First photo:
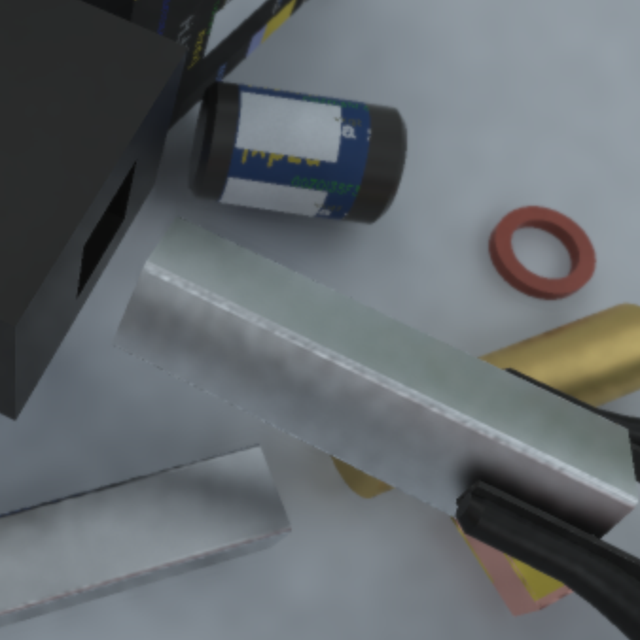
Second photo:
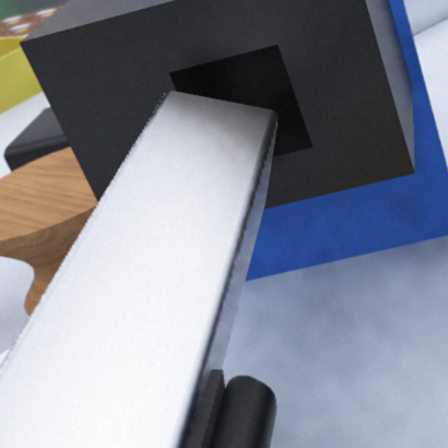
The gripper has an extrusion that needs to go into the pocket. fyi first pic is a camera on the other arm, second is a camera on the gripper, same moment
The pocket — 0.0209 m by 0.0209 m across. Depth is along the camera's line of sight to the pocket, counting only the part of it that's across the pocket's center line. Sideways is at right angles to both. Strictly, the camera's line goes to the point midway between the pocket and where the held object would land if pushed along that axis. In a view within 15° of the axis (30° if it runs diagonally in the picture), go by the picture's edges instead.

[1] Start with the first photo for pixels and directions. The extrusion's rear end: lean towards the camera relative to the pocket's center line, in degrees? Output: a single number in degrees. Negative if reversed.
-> -0.8
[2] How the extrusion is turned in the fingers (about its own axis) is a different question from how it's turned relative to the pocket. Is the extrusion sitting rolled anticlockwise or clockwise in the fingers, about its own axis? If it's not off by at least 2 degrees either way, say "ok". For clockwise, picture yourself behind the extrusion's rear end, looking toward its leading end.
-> clockwise
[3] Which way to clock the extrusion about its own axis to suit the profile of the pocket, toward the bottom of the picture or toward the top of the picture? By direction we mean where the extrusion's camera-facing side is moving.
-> down
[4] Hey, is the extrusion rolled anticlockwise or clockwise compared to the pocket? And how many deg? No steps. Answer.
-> clockwise, 26.8 degrees
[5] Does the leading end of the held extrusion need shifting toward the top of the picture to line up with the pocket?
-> yes
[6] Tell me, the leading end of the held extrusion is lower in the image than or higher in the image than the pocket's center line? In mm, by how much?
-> lower, 5 mm
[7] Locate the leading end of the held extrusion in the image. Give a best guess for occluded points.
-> [144, 279]
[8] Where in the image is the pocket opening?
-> [105, 231]
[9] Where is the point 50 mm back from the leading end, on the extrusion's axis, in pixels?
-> [399, 404]
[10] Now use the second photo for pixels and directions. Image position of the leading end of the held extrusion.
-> [215, 151]
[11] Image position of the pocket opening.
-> [242, 110]
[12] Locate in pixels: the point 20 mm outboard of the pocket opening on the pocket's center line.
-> [223, 156]
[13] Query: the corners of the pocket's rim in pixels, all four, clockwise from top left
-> [168, 72], [277, 44], [313, 147], [209, 172]
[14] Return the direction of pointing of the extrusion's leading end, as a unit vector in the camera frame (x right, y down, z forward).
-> [-0.01, -0.50, 0.86]
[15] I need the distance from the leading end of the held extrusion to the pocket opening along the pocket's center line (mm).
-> 10 mm
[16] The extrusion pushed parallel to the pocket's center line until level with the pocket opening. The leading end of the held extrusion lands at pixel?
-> [226, 128]
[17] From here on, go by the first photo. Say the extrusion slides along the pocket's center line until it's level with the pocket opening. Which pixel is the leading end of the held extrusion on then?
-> [94, 255]
